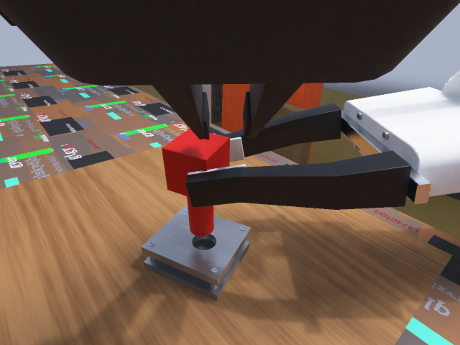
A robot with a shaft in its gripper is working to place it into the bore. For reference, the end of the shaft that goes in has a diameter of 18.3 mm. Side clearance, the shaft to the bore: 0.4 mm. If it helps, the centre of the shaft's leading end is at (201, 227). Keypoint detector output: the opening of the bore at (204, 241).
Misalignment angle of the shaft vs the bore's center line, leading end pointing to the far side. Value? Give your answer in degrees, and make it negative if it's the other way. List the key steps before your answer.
If it were straight, the shaft would be seen about 50° from end-on
It's seen about 45° from end-on
Its rear end leans 50 - 45 = 5° to the near side, so its leading end points to the far side
Answer: 5
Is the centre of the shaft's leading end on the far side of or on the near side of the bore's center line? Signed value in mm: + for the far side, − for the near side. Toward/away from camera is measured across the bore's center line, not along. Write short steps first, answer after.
Leading end at (201, 227), bore at (204, 241)
Gap along the axis ≈ 14.4 mm
Pushed straight in, it lands at (202, 241)
Its miss has a component of 0.6 px to the near side
Scale that way ≈ 0.9 px/mm
Offset = 0.6 / 0.9 = 0.7 mm
Answer: -0.7
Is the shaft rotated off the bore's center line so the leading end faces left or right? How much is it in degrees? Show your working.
Leading end at (201, 227)
50 mm back along its center line: (198, 172)
If it were straight, that would be at (201, 169)
The difference has a component of 2.7 px left
At about 1.52 px/mm, that's 2.7 / 1.52 = 1.8 mm
Its rear end leans asin(1.8 / 50) = 2° that way, so its leading end points right
Answer: 2° right
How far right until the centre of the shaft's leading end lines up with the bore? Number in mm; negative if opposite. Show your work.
Leading end at (201, 227), bore at (204, 241)
Gap along the axis ≈ 14.4 mm
Pushed straight in, it lands at (202, 241)
Its miss has a component of 2.2 px left
Scale that way ≈ 1.29 px/mm
Offset = 2.2 / 1.29 = 1.7 mm
Answer: 1.7
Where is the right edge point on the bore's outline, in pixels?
(216, 240)
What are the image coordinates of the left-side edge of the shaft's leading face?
(189, 228)
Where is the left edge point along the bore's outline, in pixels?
(191, 241)
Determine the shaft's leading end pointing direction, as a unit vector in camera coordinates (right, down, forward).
[-0.01, 0.83, 0.56]
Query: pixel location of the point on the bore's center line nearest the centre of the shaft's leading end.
(204, 226)
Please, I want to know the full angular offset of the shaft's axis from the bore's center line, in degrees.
5
